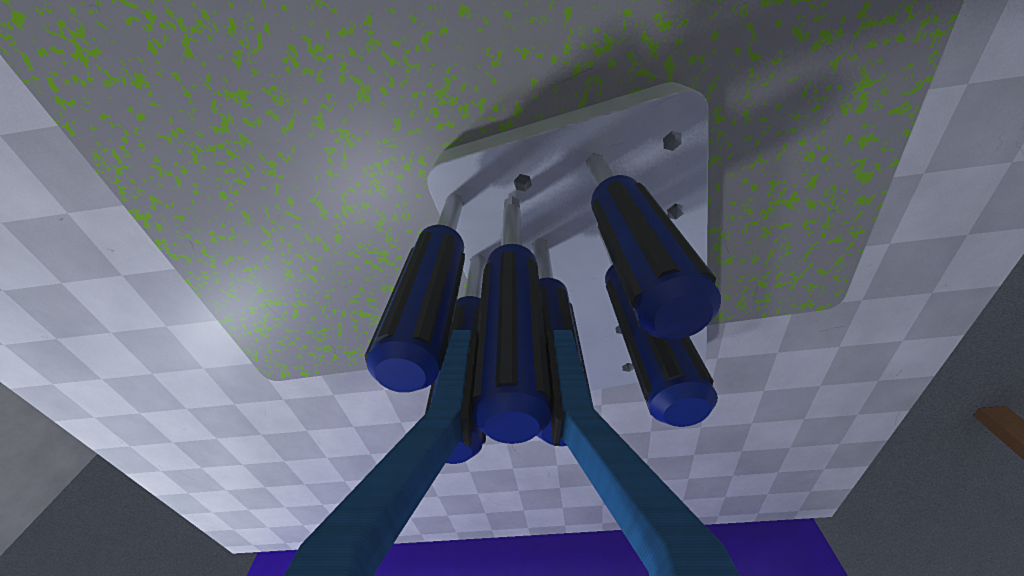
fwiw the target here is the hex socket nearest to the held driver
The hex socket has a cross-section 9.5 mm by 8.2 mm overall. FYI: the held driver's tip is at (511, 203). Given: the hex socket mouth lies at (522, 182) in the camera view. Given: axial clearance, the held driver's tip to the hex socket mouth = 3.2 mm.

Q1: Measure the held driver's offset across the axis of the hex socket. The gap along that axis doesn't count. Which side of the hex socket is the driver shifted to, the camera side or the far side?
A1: The far side, 9 mm.
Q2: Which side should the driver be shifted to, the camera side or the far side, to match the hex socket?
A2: The camera side, 9 mm.
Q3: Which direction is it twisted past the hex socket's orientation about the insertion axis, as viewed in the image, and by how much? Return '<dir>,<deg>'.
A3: clockwise,16
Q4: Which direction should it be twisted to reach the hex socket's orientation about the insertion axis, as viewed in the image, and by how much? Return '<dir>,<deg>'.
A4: counterclockwise,16
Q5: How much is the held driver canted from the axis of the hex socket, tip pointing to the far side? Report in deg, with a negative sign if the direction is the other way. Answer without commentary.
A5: -2
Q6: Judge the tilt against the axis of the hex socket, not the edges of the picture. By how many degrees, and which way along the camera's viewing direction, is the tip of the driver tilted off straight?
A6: 2° toward the camera
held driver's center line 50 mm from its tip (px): (511, 257)
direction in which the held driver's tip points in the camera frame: [0.00, -0.60, 0.80]
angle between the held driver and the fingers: 0°
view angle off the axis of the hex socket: 20°
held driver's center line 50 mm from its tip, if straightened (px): (511, 254)
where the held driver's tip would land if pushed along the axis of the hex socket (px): (511, 201)
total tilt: 2°
